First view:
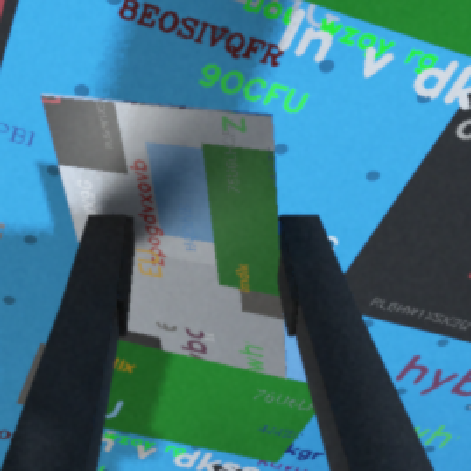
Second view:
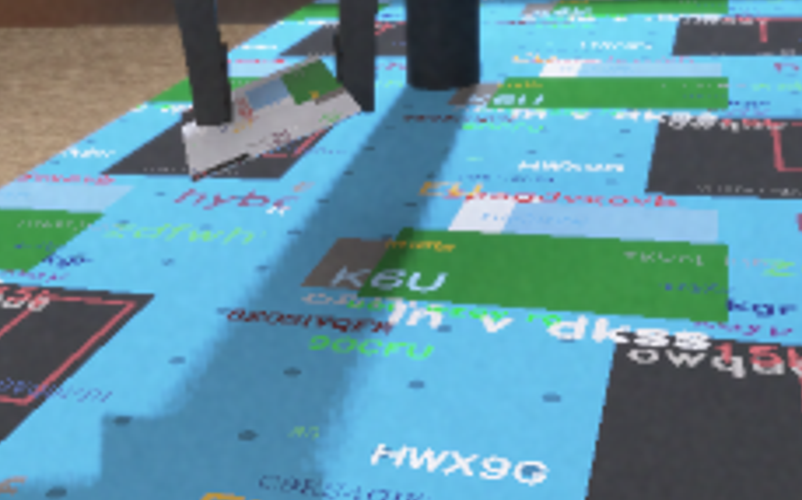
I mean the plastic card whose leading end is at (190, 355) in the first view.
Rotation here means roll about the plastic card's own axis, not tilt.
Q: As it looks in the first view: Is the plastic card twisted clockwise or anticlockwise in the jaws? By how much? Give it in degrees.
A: Clockwise, 17.2 degrees
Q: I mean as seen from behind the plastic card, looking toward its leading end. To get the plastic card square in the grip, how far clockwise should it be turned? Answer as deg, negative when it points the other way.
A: -17.2
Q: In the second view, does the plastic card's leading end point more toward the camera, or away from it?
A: Toward
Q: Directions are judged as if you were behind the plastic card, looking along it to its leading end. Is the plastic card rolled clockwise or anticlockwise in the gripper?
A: Clockwise
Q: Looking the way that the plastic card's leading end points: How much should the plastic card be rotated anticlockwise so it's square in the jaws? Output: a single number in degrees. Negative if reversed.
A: 17.2
